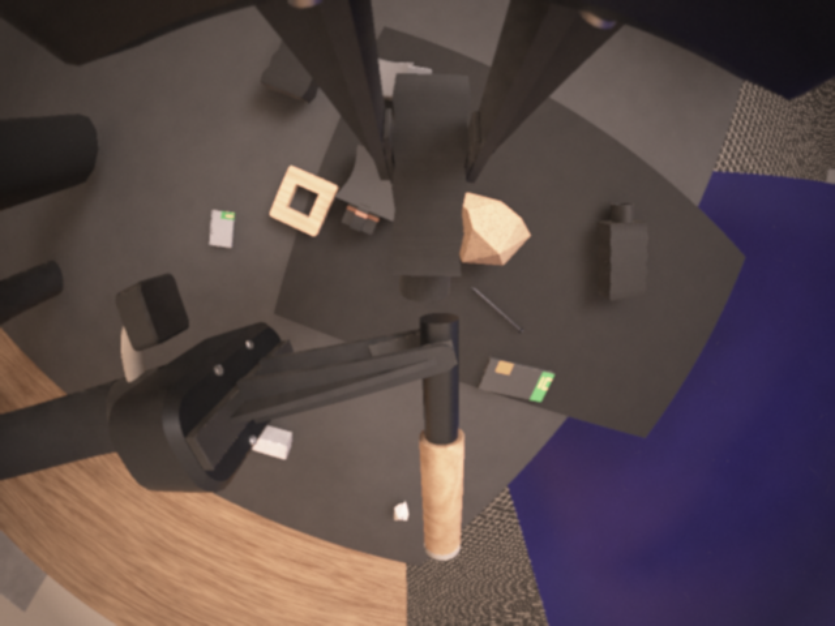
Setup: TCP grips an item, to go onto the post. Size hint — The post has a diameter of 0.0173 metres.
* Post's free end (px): (439, 318)
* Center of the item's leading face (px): (424, 291)
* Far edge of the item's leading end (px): (424, 281)
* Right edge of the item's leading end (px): (449, 292)
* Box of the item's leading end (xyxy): [399, 281, 449, 302]
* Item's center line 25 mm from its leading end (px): (426, 236)
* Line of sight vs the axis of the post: 74°
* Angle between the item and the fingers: 62°
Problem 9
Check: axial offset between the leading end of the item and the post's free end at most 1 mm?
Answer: No
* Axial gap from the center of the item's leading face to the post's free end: 11.1 mm
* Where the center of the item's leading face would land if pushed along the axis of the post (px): (425, 315)
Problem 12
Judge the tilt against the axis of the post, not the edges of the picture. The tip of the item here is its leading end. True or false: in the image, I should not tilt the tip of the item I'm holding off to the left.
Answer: True
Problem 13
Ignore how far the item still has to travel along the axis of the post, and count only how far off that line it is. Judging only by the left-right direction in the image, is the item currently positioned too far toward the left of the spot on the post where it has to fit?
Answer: Yes
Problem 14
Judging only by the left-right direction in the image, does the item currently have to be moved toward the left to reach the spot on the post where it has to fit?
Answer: No
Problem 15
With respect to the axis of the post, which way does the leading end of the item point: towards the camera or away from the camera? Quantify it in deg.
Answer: 13° away
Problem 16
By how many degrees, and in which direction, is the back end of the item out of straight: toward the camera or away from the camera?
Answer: 13°, toward the camera
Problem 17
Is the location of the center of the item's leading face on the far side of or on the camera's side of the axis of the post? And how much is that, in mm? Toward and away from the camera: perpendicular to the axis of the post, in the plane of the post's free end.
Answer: 4.5 mm to the far side
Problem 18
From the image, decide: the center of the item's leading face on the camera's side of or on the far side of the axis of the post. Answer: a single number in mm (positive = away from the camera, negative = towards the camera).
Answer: 4.5
